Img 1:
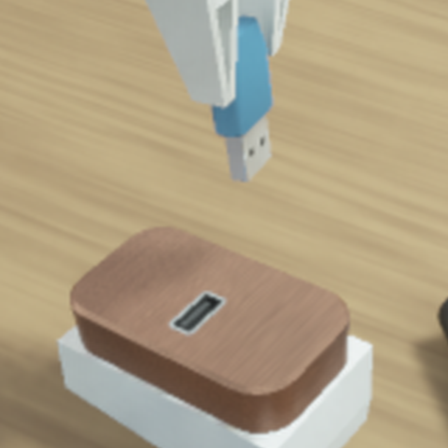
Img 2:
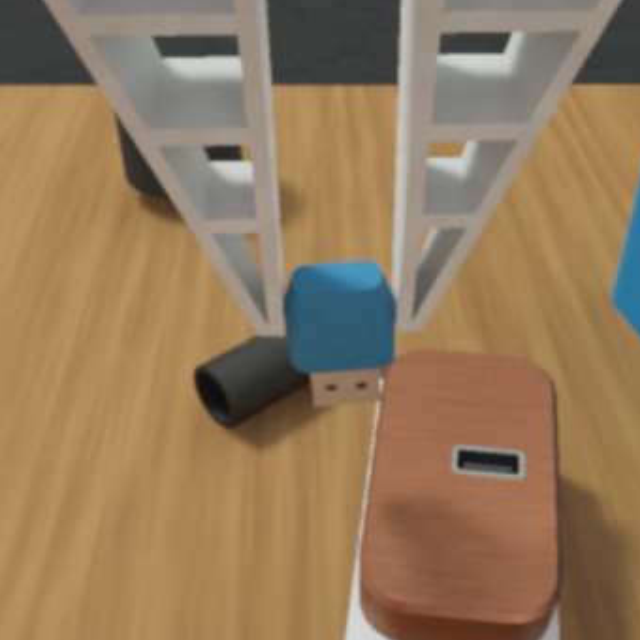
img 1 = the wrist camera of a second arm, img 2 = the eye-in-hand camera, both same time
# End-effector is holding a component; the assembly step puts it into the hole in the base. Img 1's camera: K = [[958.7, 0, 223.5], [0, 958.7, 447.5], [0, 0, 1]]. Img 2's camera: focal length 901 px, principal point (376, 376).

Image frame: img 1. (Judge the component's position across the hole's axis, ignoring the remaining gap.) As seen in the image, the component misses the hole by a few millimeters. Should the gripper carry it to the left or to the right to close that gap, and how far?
To the left, 16 mm
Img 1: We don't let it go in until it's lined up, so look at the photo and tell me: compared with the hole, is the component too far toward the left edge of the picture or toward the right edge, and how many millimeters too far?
Toward the right edge, 16 mm
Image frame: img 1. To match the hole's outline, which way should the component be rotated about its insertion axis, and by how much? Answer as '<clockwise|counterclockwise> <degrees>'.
clockwise 10
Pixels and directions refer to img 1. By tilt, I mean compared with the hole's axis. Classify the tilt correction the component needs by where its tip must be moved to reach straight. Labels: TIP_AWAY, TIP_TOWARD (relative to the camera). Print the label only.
TIP_AWAY
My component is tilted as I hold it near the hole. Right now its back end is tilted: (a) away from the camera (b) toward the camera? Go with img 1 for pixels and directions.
a
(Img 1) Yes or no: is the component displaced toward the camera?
No
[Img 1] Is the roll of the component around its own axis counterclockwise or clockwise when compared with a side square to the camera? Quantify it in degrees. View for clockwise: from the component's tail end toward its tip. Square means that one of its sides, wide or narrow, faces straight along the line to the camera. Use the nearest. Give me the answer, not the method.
31° clockwise
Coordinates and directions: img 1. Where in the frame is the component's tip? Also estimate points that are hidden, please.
(251, 168)
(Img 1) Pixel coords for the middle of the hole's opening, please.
(197, 312)
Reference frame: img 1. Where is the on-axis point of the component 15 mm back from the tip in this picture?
(243, 106)
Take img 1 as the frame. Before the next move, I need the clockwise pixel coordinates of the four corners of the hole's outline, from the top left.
(171, 324), (206, 293), (223, 301), (189, 332)
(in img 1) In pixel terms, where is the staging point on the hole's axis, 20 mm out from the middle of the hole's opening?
(187, 242)
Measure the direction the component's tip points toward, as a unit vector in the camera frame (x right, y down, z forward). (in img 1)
[0.14, 0.70, 0.70]
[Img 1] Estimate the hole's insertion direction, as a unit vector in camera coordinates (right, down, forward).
[0.09, 0.65, 0.76]
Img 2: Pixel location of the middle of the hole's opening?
(488, 461)
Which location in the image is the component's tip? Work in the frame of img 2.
(347, 394)
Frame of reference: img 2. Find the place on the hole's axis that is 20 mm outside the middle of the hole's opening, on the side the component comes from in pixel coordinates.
(499, 398)
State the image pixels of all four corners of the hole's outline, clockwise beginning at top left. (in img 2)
(457, 448), (519, 454), (519, 475), (456, 469)
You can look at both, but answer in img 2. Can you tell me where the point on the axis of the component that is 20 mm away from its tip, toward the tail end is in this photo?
(340, 325)
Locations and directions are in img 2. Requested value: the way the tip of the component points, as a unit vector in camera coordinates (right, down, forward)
[0.03, 0.59, 0.81]
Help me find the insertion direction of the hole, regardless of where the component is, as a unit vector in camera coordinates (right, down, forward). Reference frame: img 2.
[-0.01, 0.66, 0.75]
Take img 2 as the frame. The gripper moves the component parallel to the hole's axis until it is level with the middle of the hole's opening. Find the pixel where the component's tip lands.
(348, 462)
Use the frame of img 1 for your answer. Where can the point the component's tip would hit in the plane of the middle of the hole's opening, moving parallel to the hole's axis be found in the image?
(257, 243)
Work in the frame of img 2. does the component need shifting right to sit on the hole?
yes
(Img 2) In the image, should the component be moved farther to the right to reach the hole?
Yes
